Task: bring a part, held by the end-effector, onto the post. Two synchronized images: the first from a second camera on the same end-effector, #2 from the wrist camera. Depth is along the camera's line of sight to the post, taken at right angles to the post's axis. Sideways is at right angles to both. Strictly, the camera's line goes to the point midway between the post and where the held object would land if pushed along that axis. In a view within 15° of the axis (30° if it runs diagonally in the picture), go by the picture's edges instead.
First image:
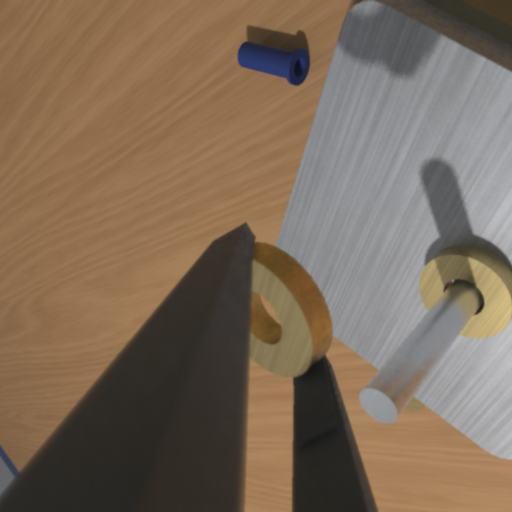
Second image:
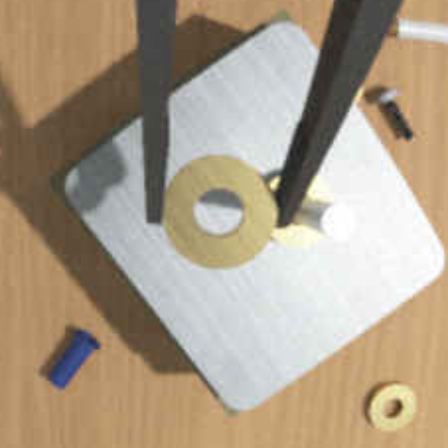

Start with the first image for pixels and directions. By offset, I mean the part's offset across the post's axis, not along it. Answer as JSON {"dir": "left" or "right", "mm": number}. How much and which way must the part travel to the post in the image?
{"dir": "right", "mm": 32.8}
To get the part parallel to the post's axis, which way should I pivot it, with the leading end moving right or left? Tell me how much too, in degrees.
left, 5°
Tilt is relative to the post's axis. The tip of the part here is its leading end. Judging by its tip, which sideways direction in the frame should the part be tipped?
Left
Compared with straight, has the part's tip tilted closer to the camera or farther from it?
Closer to the camera.
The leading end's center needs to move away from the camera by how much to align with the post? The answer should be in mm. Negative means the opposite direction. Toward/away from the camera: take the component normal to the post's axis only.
20.4
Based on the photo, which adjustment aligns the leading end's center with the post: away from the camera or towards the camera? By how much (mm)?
away, 20.4 mm
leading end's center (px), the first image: [280, 302]
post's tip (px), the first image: [377, 405]
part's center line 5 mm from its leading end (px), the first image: [264, 313]
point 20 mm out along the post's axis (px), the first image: [334, 461]
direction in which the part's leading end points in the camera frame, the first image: [0.67, -0.44, 0.59]
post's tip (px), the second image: [339, 222]
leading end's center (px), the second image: [218, 209]
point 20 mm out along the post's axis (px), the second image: [361, 230]
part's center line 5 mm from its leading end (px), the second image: [219, 212]
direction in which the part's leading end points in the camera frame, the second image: [0.10, -0.36, 0.93]
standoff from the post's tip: 13.5 mm
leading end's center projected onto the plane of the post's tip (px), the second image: [213, 206]
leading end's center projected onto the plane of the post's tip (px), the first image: [315, 272]
